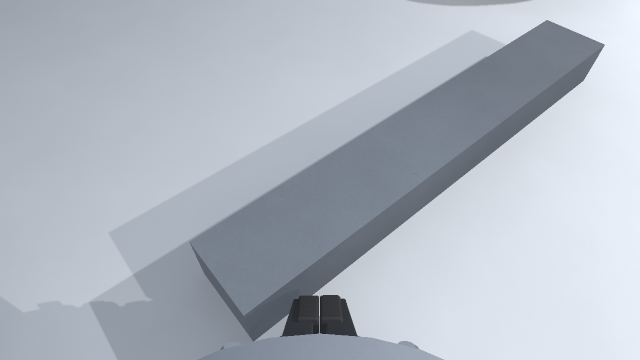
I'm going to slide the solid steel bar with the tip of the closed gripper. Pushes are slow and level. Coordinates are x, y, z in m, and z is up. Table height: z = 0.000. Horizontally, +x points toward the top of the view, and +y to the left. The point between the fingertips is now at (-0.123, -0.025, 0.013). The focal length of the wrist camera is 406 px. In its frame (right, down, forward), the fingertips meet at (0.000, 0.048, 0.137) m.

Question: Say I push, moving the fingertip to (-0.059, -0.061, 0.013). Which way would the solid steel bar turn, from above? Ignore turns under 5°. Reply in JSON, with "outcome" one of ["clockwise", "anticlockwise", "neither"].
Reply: {"outcome": "clockwise"}

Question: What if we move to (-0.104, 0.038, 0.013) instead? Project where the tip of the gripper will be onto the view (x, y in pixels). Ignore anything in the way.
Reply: (148, 272)

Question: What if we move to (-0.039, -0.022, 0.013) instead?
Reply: (313, 145)

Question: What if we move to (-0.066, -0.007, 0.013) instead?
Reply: (278, 190)
